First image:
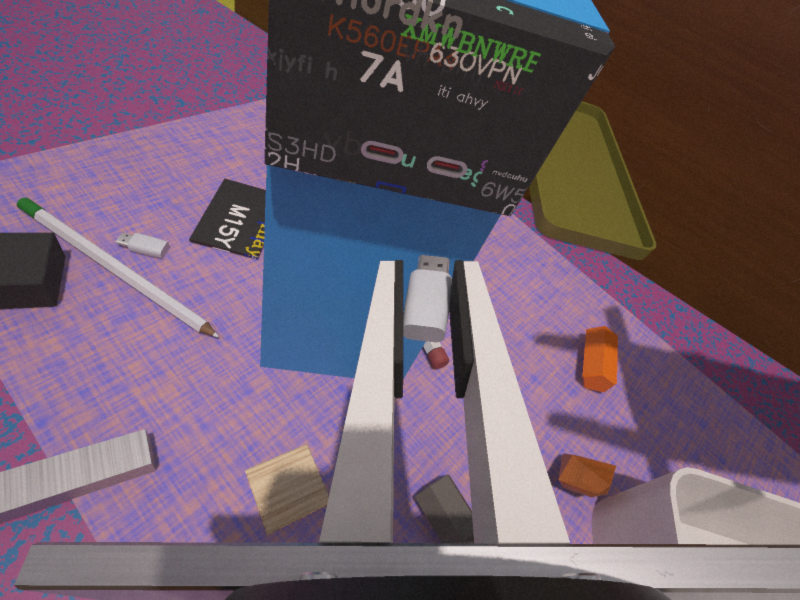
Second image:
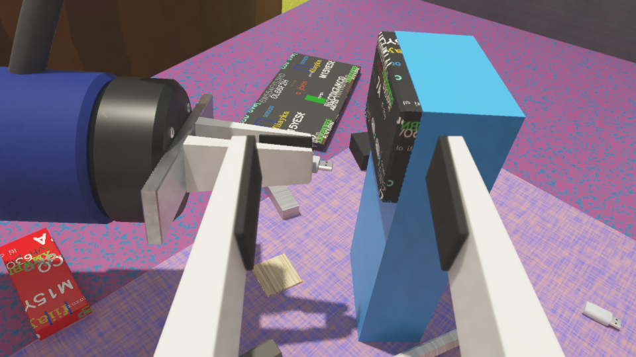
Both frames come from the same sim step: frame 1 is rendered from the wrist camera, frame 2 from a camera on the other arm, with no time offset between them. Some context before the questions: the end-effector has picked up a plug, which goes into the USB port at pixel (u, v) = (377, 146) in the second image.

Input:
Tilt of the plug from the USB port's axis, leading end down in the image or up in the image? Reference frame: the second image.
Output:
Down

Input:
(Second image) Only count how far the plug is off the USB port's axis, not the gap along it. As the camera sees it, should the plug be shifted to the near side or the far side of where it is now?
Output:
the near side

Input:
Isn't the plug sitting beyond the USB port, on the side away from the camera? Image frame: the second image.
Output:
Yes

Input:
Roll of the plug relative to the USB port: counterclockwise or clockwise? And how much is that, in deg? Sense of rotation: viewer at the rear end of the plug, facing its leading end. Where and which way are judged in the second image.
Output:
Counterclockwise, 15 deg

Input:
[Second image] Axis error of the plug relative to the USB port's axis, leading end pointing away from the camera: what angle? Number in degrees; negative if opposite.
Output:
-7

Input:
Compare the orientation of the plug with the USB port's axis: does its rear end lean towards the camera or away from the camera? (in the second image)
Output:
Away
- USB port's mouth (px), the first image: (447, 167)
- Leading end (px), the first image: (434, 258)
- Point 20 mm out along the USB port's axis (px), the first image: (451, 219)
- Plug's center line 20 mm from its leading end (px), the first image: (425, 319)
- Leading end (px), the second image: (332, 166)
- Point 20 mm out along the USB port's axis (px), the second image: (336, 144)
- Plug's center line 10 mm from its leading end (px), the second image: (312, 164)
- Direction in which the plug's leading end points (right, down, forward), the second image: [0.99, 0.14, -0.04]
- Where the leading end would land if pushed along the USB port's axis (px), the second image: (372, 168)
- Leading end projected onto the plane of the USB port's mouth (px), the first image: (431, 206)

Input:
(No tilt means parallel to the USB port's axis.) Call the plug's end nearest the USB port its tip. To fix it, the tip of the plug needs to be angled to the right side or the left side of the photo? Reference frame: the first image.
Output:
It needs to be angled to the left side.

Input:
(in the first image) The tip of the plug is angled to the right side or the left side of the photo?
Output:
It is angled to the right side.
